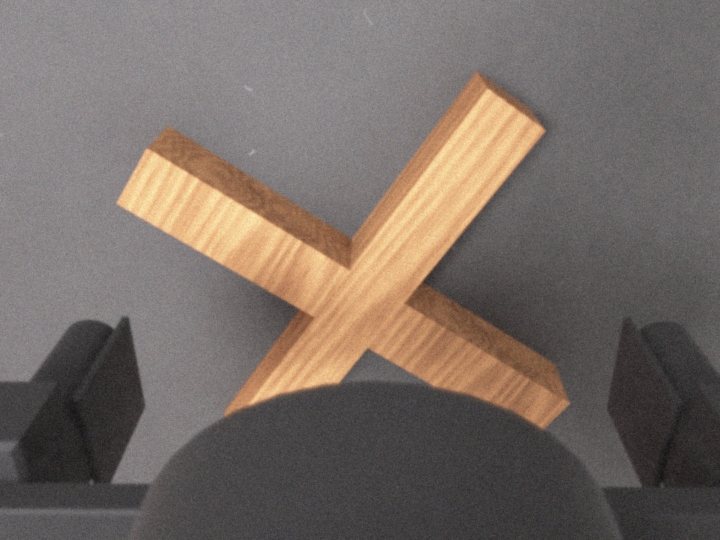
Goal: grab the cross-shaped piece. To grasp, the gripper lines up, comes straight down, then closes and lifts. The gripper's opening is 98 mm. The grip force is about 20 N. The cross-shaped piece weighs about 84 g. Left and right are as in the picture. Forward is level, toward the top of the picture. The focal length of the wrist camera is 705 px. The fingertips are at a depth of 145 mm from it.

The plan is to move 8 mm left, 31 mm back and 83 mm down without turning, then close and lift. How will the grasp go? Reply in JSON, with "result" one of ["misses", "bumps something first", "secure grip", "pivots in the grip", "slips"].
{"result": "secure grip"}

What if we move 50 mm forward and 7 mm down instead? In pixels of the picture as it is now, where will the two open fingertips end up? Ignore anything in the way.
[109, 113] and [648, 111]

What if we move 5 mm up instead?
[131, 375] and [621, 377]

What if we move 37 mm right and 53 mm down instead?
[328, 251] and [691, 252]

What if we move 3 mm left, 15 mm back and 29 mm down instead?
[168, 346] and [556, 348]
